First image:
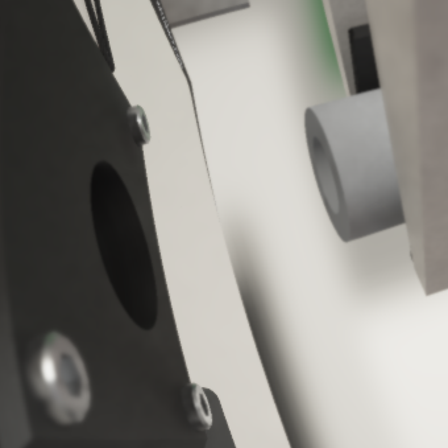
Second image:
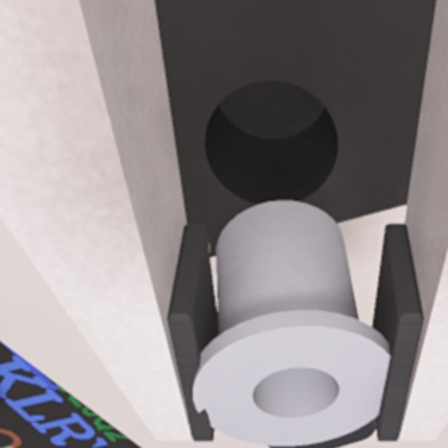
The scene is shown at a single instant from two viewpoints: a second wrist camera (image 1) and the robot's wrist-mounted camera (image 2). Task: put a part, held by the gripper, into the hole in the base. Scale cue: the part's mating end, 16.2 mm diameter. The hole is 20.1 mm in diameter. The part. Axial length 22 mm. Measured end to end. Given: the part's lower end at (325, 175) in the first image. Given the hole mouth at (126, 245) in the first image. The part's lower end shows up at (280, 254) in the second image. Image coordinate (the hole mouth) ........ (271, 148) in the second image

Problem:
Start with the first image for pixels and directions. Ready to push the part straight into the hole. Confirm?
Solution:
No. Swing the part's tail end 5° nearer to the camera, pivoting on its leading end. Then push it straight in.
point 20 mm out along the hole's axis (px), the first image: (288, 196)
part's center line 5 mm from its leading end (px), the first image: (365, 163)
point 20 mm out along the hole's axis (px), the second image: (271, 232)
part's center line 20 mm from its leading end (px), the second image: (294, 381)
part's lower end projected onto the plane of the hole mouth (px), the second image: (279, 146)
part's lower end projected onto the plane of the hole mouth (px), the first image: (124, 235)
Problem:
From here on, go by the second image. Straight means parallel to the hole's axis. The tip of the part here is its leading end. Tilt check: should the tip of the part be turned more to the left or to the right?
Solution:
right
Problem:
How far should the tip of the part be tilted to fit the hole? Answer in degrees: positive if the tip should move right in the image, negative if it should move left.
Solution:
+4°
